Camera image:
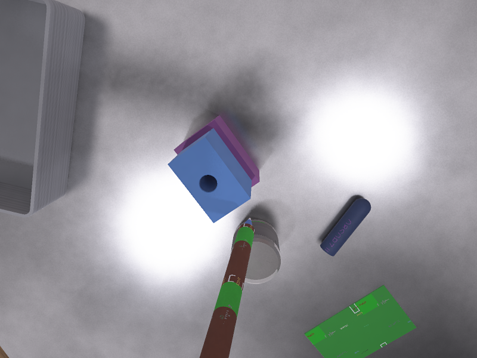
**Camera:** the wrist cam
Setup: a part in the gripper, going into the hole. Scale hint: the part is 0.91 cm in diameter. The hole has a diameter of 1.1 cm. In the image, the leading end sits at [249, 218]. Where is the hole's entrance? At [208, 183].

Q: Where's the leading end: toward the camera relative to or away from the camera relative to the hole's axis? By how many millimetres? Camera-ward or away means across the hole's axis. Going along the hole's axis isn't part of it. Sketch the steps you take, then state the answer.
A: Leading end at [249, 218], hole at [208, 183]
Gap along the axis ≈ 9.8 mm
Pushed straight in, it lands at [250, 212]
Its miss has a component of 18.7 px away from the camera
Scale that way ≈ 1.52 px/mm
Offset = 18.7 / 1.52 = 12.3 mm
Final answer: Away, 12.3 mm
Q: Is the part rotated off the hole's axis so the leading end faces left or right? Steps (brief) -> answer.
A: Leading end at [249, 218]
50 mm back along its center line: [238, 262]
If it were straight, that would be at [247, 257]
The difference has a component of 7.5 px left
At about 2.12 px/mm, that's 7.5 / 2.12 = 3.5 mm
Its tail end leans asin(3.5 / 50) = 4° that way, so its leading end points right
Final answer: Right
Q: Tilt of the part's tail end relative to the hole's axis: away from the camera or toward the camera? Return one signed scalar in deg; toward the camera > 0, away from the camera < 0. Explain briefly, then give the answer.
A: Leading end at [249, 218]
50 mm back along its center line: [238, 262]
If it were straight, that would be at [247, 257]
The difference has a component of 6.7 px away from the camera
At about 1.92 px/mm, that's 6.7 / 1.92 = 3.5 mm
Its tail end leans asin(3.5 / 50) = 4° that way, so its leading end points toward the camera
Final answer: -4
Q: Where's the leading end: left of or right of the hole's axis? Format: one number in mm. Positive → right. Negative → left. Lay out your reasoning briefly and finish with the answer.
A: Leading end at [249, 218], hole at [208, 183]
Gap along the axis ≈ 9.8 mm
Pushed straight in, it lands at [250, 212]
Its miss has a component of 47.5 px right
Scale that way ≈ 1.6 px/mm
Offset = 47.5 / 1.6 = 29.7 mm
Final answer: 29.7
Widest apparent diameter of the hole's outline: 18 px
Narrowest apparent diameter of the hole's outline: 17 px
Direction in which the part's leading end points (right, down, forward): [0.14, -0.31, 0.94]
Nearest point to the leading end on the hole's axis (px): [206, 188]
